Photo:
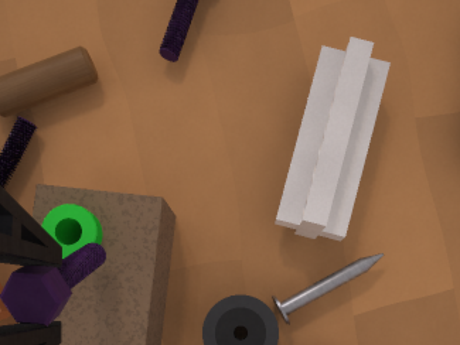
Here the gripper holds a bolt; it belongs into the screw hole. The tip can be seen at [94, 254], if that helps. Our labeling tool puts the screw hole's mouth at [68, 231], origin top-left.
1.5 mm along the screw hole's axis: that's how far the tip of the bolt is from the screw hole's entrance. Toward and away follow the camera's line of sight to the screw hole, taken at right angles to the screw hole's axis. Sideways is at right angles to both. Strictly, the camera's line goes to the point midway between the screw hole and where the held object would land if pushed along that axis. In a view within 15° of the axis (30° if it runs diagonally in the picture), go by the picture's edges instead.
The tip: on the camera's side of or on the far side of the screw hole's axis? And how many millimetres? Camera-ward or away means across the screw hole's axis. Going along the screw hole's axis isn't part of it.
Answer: camera's side, 11.4 mm
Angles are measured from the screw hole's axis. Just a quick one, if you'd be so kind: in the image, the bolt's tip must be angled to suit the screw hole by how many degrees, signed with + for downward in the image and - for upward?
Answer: +21°
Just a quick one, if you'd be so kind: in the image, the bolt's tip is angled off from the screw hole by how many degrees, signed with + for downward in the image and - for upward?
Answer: -21°
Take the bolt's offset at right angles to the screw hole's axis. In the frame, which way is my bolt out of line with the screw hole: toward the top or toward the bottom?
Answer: bottom
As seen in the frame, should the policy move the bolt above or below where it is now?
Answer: Above
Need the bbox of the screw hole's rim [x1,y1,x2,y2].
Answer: [54, 218, 82, 245]
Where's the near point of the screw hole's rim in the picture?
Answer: [80, 237]
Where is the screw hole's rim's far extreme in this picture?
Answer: [56, 225]
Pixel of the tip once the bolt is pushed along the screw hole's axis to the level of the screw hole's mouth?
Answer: [96, 255]
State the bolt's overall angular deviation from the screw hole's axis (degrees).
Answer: 22°
